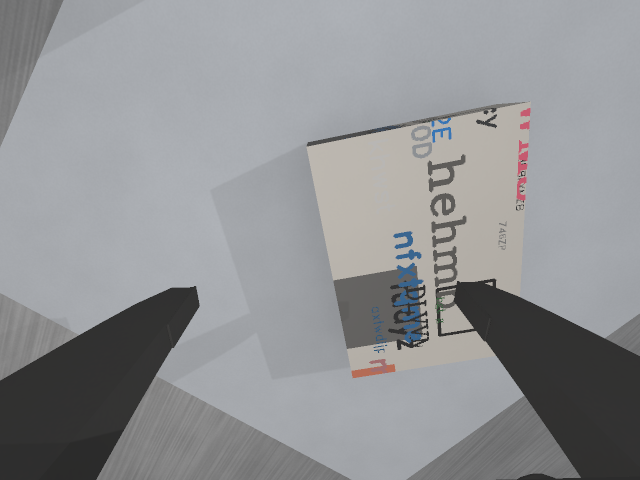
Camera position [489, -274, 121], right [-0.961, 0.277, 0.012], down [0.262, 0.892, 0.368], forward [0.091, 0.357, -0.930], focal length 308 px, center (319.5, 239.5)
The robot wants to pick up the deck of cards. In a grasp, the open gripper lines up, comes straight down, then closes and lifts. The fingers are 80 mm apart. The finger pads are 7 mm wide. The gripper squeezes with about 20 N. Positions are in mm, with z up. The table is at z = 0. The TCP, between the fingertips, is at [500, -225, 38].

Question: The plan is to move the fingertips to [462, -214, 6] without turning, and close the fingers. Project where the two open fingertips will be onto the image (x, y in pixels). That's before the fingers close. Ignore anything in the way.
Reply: [322, 253] and [518, 249]

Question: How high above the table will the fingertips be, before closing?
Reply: 6 mm

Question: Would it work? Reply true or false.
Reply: true
